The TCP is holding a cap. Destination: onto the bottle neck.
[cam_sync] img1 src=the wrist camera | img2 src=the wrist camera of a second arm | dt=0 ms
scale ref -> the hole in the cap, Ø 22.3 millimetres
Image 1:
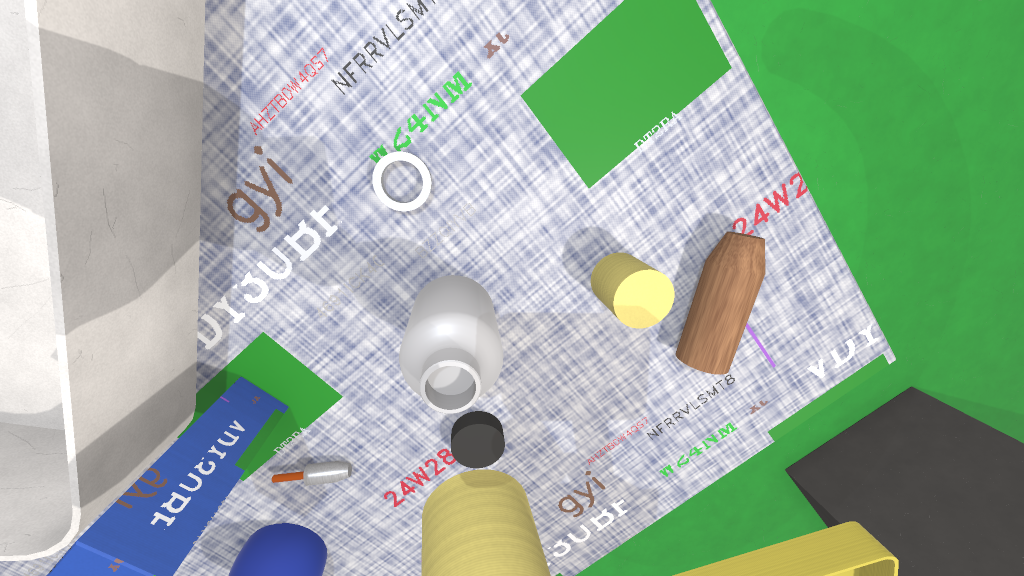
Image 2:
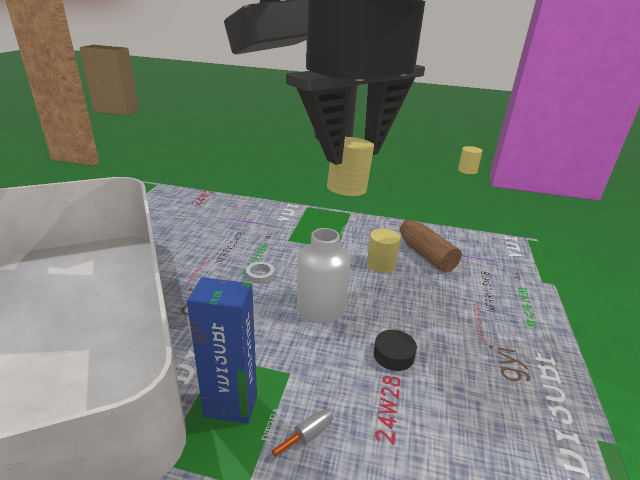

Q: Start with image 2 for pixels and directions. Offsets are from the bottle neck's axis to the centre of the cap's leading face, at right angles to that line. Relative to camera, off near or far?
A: Near
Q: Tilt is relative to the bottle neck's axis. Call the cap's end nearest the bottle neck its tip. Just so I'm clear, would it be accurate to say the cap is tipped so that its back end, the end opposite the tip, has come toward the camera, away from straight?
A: No
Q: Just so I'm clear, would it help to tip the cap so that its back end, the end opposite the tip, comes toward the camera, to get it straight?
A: Yes
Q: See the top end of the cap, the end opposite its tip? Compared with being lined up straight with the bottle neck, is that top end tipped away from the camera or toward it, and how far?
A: Away from the camera, 3.5 degrees.
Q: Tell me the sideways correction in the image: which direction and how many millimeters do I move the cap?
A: Left, 12.1 mm
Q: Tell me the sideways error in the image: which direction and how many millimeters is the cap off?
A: Right, 12.1 mm
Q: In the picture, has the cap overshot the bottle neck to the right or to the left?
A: It has overshot to the right.
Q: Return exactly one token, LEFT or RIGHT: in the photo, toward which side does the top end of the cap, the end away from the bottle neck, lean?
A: RIGHT
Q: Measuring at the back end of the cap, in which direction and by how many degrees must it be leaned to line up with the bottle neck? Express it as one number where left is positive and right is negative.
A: +3.4°
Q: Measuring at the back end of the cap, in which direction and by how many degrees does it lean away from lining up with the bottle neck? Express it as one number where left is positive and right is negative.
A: -3.4°
